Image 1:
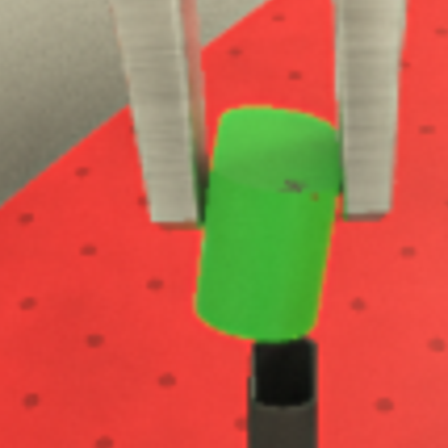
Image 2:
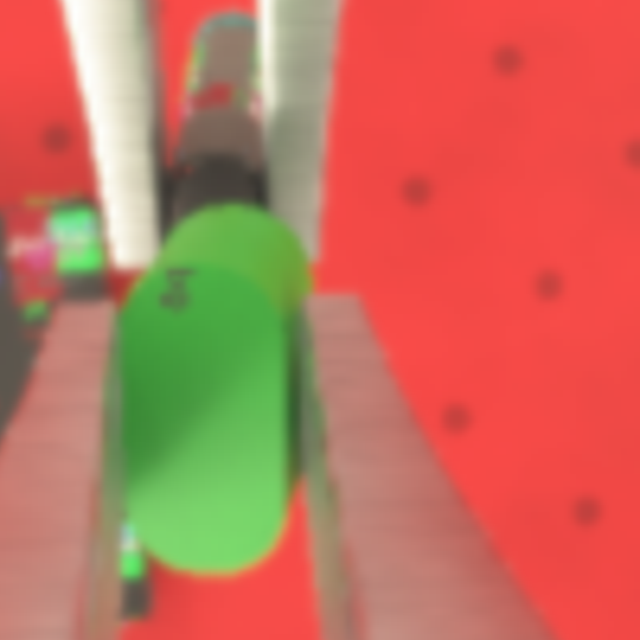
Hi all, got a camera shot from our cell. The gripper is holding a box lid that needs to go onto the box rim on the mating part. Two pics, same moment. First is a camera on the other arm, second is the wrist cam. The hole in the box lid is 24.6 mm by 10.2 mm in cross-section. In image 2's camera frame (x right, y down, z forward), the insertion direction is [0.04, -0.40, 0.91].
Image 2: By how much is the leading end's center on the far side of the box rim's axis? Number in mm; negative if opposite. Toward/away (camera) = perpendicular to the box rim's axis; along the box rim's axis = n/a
-3.1
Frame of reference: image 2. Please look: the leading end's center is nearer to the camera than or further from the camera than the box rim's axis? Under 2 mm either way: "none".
nearer
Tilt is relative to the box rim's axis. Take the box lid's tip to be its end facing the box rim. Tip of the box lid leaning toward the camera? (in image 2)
No
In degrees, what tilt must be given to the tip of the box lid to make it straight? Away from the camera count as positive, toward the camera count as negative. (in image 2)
-3°
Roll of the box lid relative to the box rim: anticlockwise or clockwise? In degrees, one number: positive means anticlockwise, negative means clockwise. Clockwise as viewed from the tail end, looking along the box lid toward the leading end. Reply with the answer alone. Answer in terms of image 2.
0
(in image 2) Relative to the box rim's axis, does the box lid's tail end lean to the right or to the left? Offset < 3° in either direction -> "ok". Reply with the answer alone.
left
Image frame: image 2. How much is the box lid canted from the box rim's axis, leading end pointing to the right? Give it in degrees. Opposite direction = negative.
8
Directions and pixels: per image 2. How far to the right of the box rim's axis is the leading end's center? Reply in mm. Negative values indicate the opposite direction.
2.8
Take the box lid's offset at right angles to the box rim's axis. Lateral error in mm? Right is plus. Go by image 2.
2.8 mm
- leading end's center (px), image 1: (257, 285)
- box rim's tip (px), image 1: (283, 370)
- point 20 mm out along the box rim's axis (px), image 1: (282, 223)
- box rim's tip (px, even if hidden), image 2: (211, 327)
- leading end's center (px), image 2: (237, 351)
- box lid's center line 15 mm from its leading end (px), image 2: (209, 409)
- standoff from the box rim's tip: 12.9 mm
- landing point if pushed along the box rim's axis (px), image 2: (241, 301)
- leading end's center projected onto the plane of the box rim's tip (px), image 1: (259, 379)
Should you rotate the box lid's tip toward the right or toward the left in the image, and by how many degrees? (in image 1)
Toward the right, 8°
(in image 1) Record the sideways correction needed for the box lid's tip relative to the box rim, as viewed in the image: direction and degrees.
Right, 8°
